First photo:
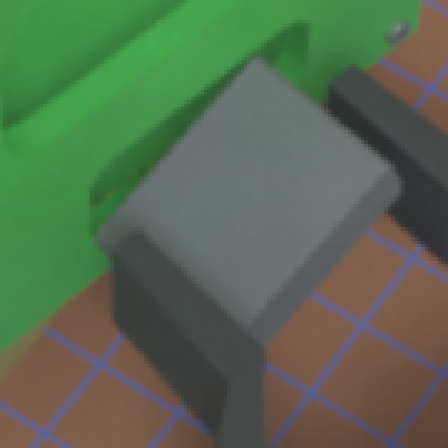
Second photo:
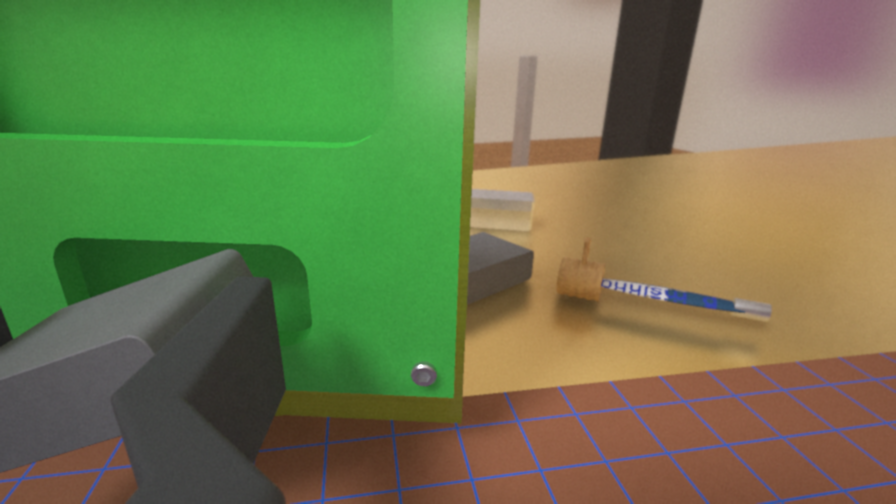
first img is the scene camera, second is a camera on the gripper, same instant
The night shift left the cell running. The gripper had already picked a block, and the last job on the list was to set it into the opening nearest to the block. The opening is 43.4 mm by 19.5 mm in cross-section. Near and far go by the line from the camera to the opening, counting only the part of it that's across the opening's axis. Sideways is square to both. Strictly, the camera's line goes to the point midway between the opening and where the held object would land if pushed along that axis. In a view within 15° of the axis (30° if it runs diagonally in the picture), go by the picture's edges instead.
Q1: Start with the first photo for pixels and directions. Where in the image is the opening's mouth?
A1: [200, 128]
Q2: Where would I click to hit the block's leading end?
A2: [183, 157]
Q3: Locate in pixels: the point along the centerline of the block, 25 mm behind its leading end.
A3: [307, 264]
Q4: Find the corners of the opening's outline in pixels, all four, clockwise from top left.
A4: [89, 175], [310, 8], [304, 83], [90, 248]
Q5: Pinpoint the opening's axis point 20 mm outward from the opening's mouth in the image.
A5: [295, 215]
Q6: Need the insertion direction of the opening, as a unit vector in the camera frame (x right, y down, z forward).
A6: [-0.66, -0.58, 0.47]
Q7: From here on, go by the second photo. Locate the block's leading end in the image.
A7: [162, 309]
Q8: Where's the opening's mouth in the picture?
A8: [184, 293]
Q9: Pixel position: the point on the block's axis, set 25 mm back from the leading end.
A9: [48, 408]
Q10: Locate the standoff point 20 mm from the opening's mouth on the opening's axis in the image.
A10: [100, 362]
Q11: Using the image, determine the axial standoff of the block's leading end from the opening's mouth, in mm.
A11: 0.9 mm
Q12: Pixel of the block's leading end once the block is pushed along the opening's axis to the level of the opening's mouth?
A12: [165, 307]
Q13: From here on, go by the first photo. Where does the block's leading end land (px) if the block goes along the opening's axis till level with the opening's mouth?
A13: [179, 154]
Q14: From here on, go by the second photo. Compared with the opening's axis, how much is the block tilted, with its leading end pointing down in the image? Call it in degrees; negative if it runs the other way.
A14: -1
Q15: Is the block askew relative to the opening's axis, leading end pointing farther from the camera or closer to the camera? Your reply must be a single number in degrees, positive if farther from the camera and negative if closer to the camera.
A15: 2
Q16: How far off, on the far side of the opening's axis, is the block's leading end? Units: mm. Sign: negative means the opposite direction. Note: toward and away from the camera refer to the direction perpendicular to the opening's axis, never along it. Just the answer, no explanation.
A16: 4.9
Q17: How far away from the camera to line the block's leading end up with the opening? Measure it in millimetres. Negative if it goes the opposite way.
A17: -4.9
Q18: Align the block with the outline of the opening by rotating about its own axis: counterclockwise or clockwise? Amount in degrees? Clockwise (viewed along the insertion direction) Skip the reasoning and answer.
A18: clockwise, 21°
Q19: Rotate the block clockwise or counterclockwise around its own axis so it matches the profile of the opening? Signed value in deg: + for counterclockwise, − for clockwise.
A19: -21
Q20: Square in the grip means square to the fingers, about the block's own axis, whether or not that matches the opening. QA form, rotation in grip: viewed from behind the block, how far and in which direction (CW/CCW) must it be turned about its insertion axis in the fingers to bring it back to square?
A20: 21° CW
